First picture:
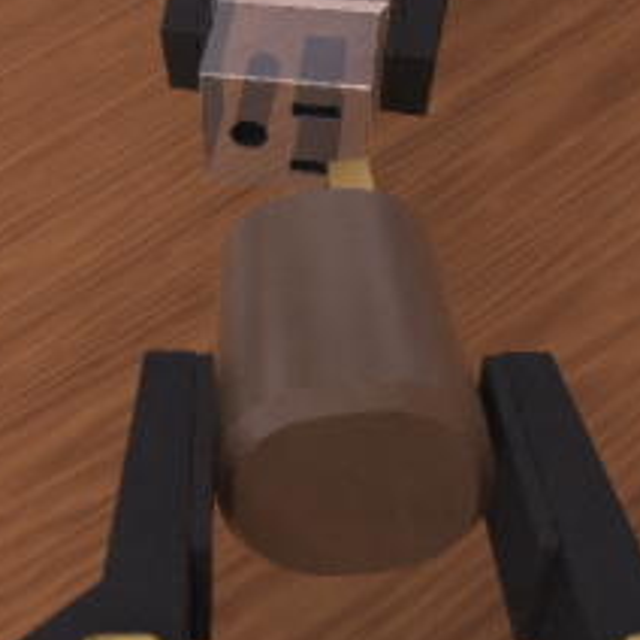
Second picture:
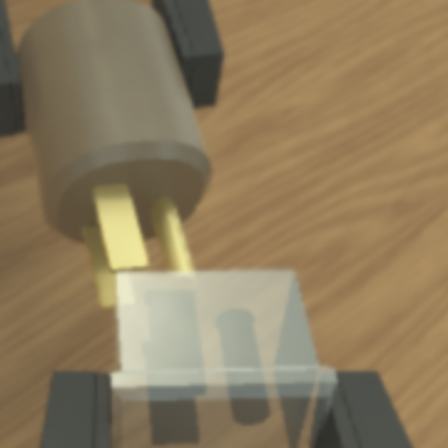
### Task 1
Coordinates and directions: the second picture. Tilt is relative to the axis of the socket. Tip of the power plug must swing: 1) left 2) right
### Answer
1
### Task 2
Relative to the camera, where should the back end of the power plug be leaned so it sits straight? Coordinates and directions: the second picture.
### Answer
Away from the camera
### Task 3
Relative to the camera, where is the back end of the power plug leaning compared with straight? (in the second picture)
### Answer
Toward the camera
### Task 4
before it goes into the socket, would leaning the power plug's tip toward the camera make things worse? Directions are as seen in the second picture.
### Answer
no
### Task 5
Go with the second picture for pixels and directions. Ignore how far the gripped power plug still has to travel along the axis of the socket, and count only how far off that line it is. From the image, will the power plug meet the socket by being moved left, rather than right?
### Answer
No
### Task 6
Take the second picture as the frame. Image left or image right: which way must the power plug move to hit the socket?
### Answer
Image right
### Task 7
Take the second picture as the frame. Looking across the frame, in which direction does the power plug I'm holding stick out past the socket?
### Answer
To the left.
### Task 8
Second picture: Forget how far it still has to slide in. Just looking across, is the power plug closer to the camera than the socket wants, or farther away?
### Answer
farther away
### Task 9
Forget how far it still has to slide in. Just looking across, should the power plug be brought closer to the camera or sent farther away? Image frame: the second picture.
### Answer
closer
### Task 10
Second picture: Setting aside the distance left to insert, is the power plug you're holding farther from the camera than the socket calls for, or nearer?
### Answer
Farther
